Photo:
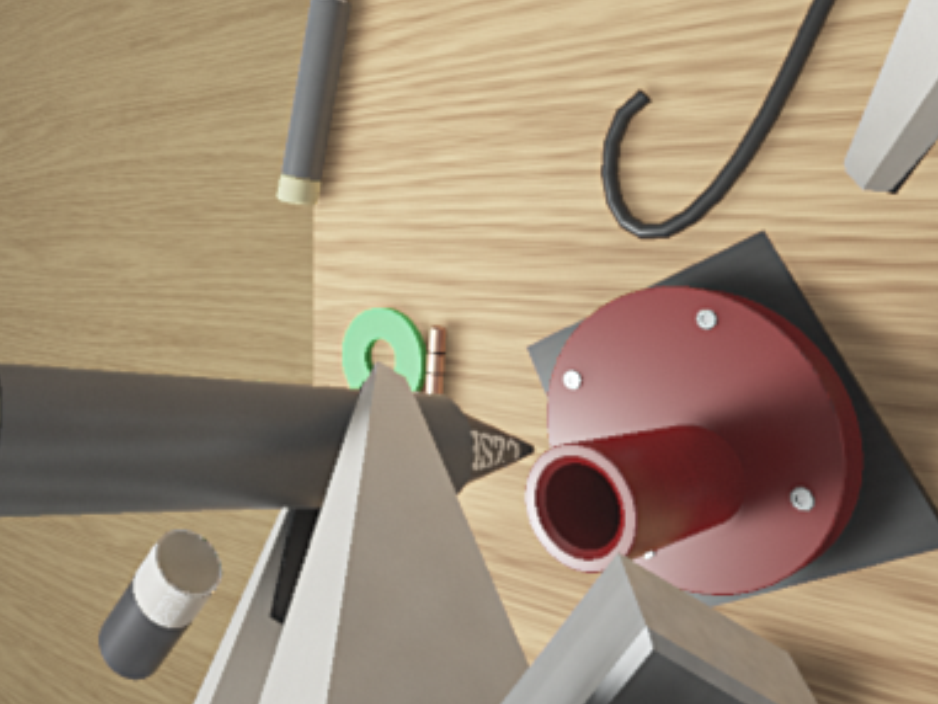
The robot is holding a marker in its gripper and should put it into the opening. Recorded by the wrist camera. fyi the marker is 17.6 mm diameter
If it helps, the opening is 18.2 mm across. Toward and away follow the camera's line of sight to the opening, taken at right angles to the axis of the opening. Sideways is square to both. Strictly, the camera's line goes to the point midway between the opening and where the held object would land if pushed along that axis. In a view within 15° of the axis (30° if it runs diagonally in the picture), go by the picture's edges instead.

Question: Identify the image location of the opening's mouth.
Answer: [577, 507]

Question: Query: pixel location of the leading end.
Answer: [531, 449]

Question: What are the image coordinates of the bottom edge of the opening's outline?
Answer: [591, 551]

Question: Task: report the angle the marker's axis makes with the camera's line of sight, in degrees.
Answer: 39

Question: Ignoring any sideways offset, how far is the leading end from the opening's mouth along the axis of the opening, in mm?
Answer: 39.3 mm

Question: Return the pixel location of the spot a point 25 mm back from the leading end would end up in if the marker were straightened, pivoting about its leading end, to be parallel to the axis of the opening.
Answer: [452, 462]

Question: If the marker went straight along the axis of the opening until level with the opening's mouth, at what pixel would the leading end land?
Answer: [625, 434]

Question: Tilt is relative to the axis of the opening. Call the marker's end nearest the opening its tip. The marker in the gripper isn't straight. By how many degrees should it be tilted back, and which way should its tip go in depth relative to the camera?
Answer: 7°, tip away from the camera

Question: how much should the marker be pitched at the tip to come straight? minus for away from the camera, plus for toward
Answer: -7°

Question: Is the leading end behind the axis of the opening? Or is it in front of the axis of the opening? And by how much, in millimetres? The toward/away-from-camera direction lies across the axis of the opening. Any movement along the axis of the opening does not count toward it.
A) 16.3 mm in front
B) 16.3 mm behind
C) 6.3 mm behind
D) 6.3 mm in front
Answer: A

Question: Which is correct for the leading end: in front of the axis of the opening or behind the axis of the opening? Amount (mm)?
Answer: 16.3 mm in front

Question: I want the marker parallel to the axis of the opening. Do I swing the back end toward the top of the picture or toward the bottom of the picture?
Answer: Down

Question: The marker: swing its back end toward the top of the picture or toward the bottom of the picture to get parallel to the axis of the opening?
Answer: Down

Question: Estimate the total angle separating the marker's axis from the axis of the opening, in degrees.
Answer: 10
